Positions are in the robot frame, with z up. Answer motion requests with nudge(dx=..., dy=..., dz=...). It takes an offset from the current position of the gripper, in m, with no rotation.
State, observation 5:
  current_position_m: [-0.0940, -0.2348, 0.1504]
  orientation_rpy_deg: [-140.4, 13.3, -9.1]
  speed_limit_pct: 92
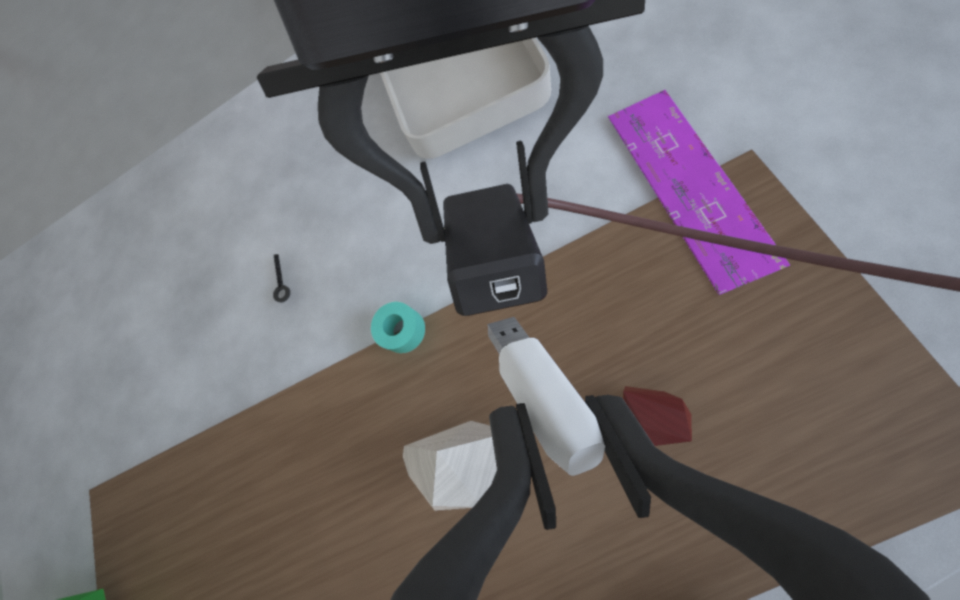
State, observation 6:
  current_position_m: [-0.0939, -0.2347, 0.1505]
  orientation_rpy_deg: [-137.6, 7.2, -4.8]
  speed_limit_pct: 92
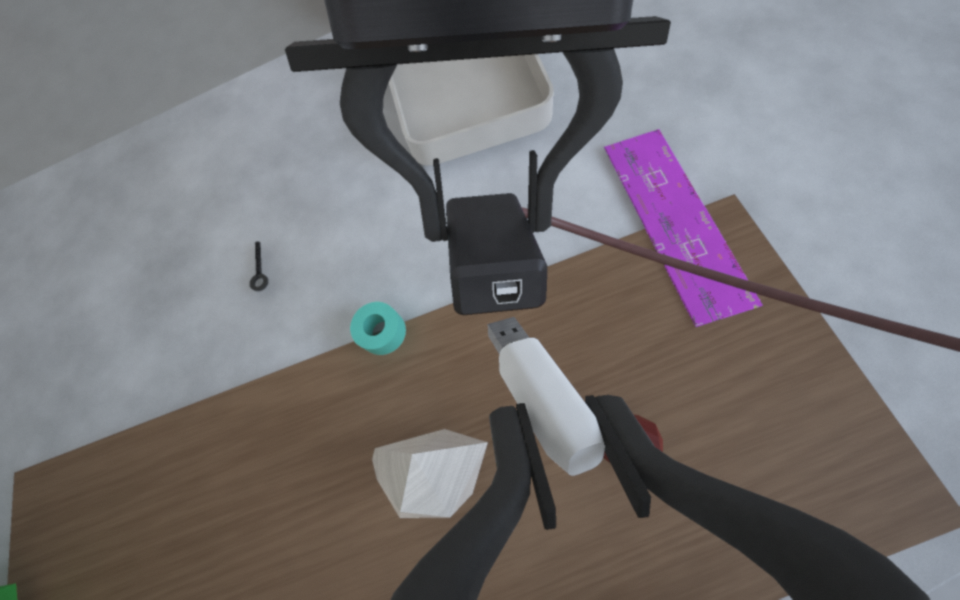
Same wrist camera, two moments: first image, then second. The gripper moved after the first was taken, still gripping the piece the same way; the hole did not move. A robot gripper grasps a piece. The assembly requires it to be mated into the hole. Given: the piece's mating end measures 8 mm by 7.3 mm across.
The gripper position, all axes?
[-0.0939, -0.2347, 0.1505]

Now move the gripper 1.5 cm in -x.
nudge(dx=-0.0150, dy=0.0000, dz=0.0000)
